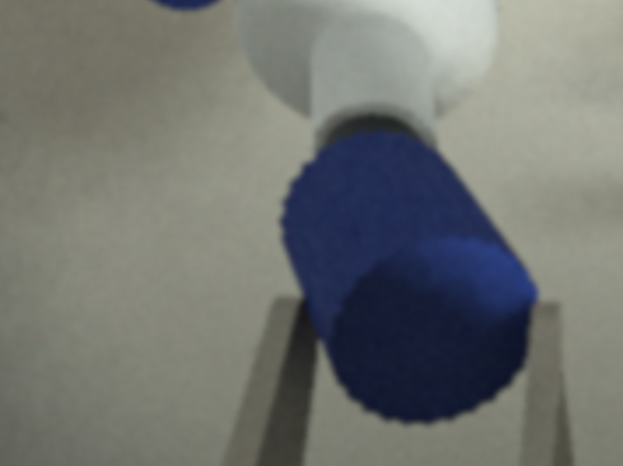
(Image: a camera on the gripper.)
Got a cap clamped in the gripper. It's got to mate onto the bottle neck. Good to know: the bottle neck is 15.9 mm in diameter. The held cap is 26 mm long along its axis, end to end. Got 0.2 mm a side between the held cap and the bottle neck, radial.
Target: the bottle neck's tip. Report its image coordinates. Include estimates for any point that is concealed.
(374, 154)
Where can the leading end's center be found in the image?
(375, 219)
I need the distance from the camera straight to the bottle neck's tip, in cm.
14.8 cm
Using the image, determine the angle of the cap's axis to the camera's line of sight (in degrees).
29.3 deg
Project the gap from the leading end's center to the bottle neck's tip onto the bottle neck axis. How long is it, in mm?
15.5 mm
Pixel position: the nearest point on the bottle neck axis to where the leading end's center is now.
(378, 239)
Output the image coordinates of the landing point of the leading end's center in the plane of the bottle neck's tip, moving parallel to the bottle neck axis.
(372, 134)
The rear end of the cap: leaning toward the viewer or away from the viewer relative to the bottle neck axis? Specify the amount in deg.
Toward, 15.4 deg
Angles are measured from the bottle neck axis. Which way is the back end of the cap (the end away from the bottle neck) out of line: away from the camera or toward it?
Toward it
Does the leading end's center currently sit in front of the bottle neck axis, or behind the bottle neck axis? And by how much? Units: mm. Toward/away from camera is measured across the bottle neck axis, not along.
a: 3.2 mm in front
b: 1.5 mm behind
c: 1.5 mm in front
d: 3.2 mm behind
a
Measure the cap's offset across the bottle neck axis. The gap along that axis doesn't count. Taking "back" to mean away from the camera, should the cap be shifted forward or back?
back
